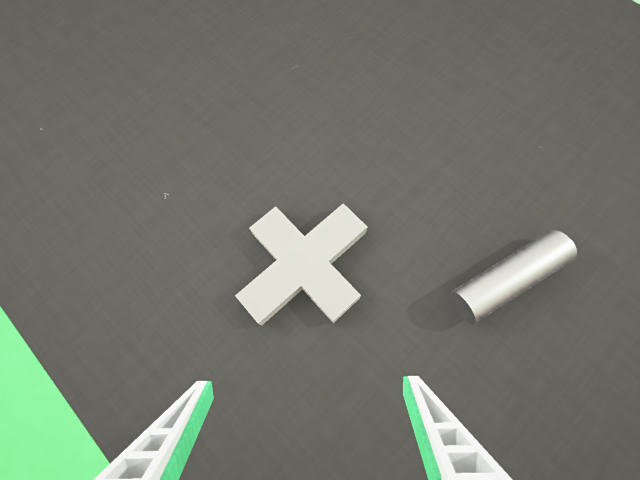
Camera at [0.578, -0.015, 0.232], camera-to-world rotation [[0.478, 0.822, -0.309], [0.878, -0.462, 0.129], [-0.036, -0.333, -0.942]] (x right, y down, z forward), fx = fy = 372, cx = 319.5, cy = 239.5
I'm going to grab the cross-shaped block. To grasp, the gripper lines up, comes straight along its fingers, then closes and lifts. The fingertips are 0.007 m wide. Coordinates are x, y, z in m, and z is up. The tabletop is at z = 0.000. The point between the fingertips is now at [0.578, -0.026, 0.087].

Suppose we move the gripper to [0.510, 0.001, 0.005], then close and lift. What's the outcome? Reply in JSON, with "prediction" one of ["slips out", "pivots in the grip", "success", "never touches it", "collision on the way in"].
{"prediction": "success"}

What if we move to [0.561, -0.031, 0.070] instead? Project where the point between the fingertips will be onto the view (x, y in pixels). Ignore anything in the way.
[280, 355]

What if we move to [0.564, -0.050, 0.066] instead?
[243, 384]

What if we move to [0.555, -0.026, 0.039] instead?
[292, 340]

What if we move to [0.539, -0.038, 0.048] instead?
[254, 320]

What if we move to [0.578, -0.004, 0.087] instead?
[359, 357]

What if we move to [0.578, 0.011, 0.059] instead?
[384, 342]

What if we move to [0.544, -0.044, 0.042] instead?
[250, 339]
